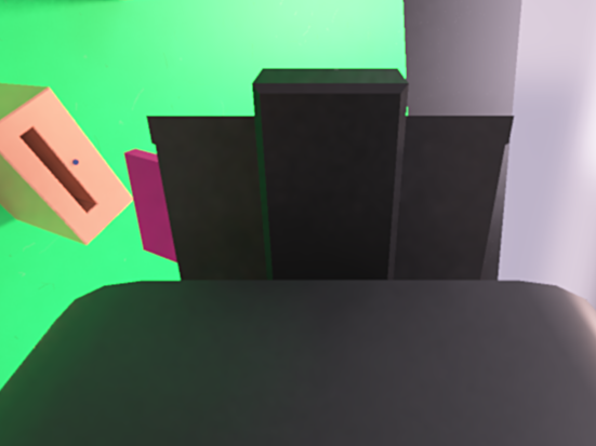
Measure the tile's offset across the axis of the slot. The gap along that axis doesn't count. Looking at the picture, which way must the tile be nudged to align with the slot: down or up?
Up
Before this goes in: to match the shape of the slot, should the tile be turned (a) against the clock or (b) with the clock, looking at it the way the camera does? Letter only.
a
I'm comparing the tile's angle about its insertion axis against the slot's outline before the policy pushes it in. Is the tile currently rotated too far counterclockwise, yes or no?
No.
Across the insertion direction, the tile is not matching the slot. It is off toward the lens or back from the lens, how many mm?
Back from the lens, 4.5 mm.
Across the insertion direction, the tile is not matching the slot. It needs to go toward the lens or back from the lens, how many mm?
Toward the lens, 4.5 mm.
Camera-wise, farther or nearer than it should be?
Farther
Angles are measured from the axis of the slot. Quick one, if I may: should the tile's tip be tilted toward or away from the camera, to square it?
Away
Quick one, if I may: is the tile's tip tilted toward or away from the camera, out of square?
Toward
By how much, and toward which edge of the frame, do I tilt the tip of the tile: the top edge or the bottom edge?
2.8° toward the bottom edge
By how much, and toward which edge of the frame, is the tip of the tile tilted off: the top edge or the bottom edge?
2.8° toward the top edge
